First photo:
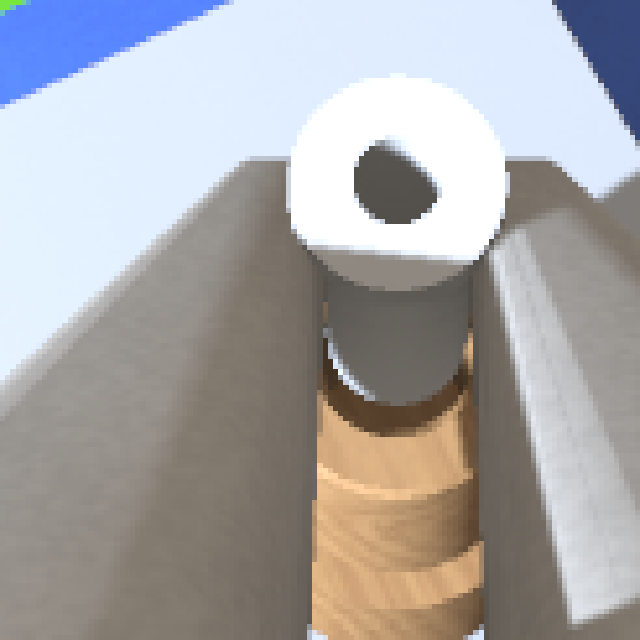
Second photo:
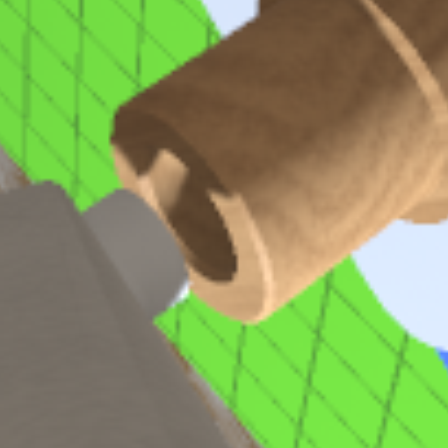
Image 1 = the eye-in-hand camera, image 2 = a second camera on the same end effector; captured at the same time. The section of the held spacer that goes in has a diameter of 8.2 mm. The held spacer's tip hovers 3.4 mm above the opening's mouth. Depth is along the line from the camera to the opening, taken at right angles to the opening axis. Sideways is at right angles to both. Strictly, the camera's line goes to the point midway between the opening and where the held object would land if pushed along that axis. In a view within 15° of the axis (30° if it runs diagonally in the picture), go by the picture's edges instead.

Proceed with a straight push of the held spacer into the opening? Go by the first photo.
Yes. It's lined up and straight, so slide it straight in.
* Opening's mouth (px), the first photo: (397, 345)
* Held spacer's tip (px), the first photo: (397, 331)
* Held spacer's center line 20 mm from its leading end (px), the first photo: (397, 194)
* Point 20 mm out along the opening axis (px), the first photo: (396, 213)
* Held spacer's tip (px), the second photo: (149, 243)
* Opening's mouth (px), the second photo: (184, 214)
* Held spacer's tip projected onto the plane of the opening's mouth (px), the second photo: (187, 216)
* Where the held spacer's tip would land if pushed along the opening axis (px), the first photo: (397, 351)
